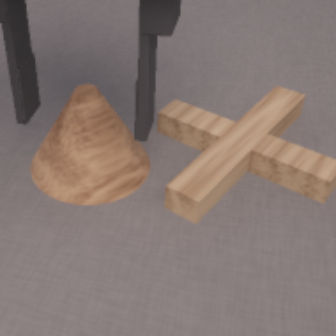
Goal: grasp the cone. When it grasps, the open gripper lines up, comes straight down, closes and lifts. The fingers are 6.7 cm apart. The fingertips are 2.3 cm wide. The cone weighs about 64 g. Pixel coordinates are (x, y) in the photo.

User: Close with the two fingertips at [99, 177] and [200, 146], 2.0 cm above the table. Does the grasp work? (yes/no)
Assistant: no
